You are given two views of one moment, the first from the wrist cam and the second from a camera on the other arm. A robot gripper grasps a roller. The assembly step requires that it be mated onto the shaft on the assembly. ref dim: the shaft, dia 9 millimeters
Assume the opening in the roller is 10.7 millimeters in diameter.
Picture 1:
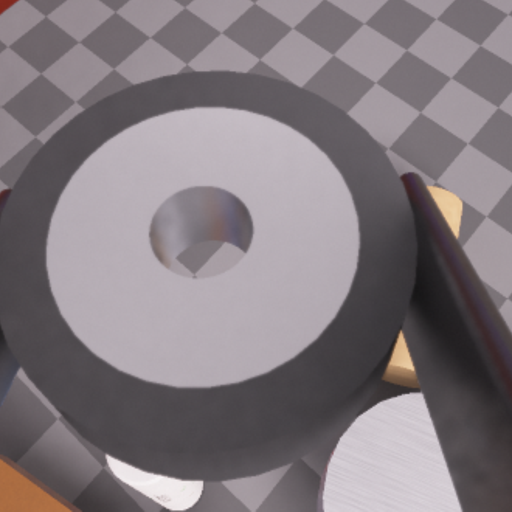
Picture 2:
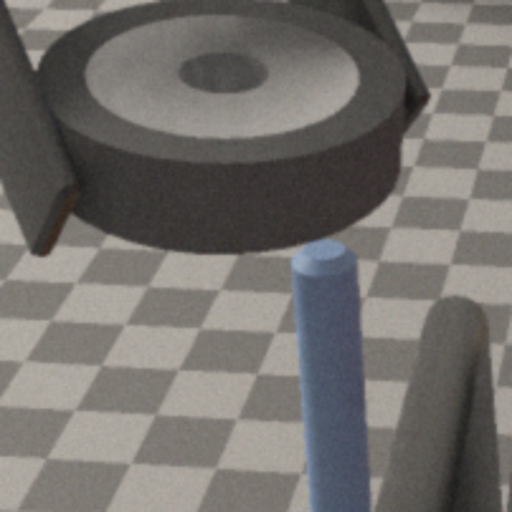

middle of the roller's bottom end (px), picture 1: [211, 281]
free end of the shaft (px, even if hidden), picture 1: [91, 391]
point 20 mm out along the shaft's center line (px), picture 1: [58, 355]
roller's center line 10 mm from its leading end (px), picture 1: [203, 241]
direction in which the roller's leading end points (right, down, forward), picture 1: [0.08, 0.58, 0.81]
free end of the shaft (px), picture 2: [323, 249]
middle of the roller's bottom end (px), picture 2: [223, 163]
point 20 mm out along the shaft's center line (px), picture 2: [315, 116]
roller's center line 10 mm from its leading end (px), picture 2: [223, 90]
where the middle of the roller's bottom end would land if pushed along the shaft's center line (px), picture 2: [237, 312]
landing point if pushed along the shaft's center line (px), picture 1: [218, 331]

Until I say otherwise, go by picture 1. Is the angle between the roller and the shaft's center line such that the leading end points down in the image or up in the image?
down

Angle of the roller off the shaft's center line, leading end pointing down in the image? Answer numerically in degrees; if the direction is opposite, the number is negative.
6

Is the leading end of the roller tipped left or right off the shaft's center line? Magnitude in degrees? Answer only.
right, 2°

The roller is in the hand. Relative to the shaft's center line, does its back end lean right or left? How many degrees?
left, 2°

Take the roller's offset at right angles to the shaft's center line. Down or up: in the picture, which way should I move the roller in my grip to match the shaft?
down

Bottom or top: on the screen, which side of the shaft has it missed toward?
top

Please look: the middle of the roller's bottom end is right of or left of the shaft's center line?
right

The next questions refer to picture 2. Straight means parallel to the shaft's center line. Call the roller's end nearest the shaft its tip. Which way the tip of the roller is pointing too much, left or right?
It points too much to the left.

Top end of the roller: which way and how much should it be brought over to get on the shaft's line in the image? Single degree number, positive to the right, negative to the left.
-5°

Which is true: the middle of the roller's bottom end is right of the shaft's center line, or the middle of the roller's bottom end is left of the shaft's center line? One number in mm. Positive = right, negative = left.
-11.8
